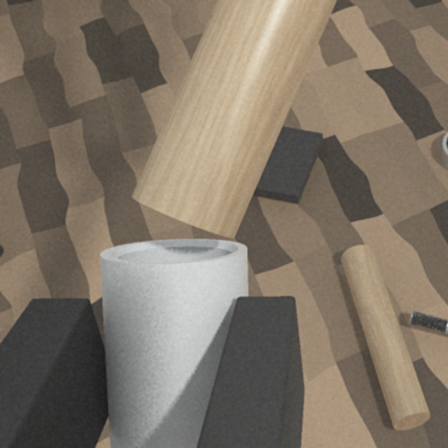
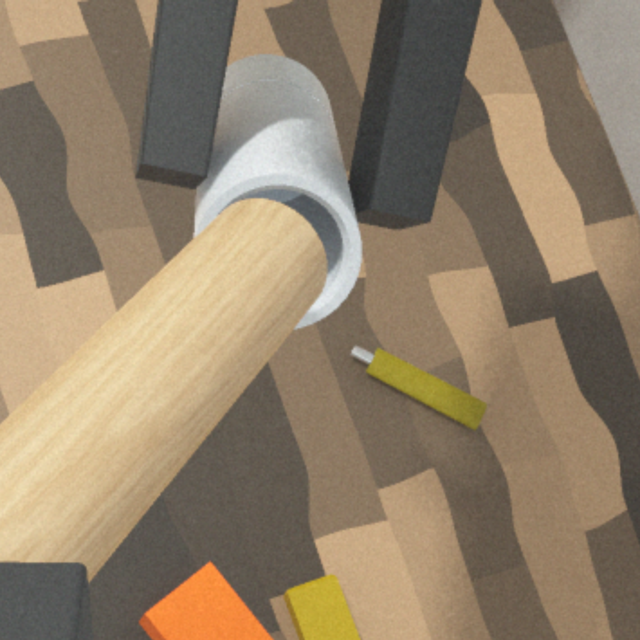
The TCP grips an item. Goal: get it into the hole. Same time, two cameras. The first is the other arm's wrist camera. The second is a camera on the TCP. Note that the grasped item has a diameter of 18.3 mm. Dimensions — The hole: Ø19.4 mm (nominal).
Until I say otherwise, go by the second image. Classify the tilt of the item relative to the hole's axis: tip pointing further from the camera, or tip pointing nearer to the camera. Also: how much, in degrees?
2.4 degrees nearer
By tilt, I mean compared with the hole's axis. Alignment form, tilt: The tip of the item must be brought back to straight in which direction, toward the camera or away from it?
The tip must be brought back 2.4° away from the camera.
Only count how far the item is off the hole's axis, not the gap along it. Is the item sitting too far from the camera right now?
No
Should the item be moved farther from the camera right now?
Yes
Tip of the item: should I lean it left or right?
Left.
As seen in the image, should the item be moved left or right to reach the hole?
Right
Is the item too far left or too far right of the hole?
left
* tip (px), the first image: [184, 217]
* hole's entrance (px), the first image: [175, 250]
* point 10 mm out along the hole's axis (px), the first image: [173, 193]
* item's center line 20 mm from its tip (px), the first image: [230, 111]
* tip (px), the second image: [267, 258]
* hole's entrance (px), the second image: [277, 254]
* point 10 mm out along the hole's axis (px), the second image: [280, 282]
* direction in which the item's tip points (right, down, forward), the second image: [0.37, -0.52, 0.77]
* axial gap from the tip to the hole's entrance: 6.0 mm
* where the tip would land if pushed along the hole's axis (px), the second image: [266, 242]
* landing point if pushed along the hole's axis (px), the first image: [185, 251]
